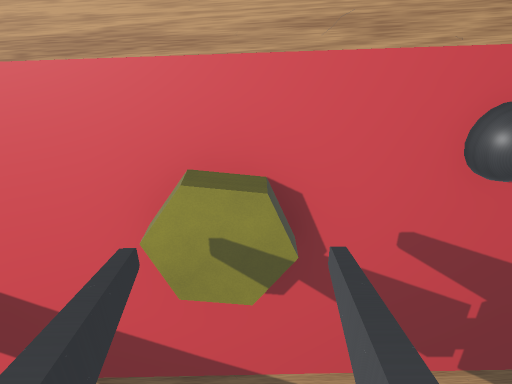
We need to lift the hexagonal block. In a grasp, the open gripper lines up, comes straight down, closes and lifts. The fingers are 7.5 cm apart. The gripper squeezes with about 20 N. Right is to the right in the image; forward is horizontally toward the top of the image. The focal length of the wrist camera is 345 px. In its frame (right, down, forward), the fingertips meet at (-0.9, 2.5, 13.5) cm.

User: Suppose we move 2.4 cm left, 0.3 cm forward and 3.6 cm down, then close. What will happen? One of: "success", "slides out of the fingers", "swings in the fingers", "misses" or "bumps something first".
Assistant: bumps something first

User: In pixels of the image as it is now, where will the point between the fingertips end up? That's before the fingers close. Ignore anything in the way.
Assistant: (188, 203)
